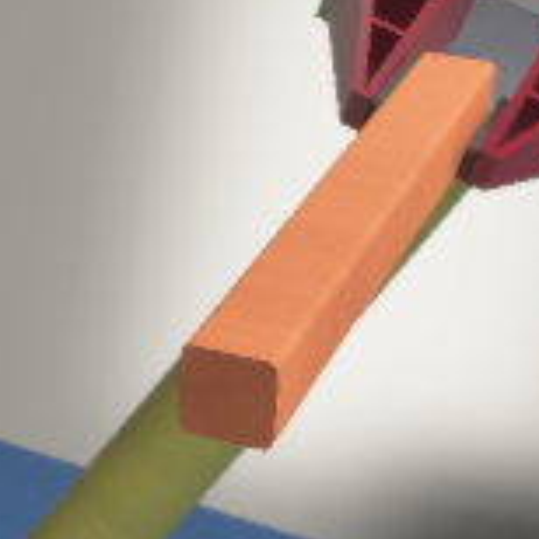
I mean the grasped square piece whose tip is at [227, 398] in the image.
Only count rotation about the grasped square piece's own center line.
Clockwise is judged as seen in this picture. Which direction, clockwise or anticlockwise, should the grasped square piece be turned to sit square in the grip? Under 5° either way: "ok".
Clockwise

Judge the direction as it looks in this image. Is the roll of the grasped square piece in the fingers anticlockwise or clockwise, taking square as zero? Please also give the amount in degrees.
17° anticlockwise
